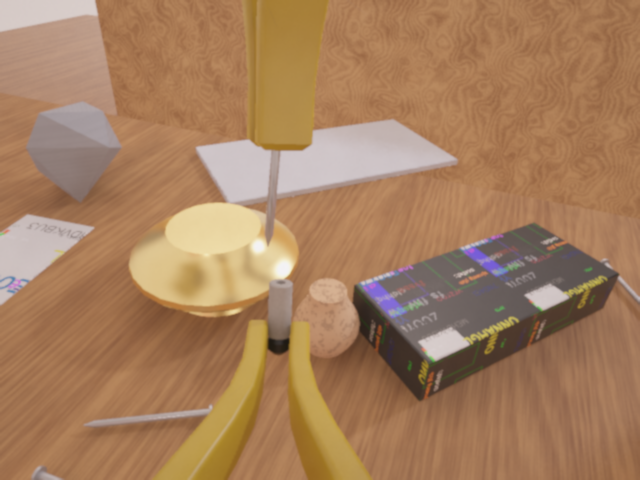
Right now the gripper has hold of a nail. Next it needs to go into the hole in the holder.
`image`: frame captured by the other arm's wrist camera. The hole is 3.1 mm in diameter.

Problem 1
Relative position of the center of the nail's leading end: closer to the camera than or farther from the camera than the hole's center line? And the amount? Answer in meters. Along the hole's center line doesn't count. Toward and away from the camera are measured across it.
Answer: 0.0015 m closer
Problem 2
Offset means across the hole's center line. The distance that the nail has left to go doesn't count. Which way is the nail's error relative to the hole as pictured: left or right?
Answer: Left
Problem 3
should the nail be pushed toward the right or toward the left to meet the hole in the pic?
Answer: toward the right
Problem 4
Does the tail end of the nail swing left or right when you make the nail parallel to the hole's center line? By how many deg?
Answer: 3° left
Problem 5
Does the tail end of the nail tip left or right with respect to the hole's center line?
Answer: Right
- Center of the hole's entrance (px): x=280, y=282
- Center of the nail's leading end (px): x=267, y=246
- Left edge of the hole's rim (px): x=275, y=282
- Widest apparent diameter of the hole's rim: 10 px
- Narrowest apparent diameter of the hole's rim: 4 px
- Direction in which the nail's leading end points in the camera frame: [-0.11, 0.96, 0.27]
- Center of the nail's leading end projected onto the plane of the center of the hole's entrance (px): x=266, y=283
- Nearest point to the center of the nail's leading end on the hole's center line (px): x=282, y=245
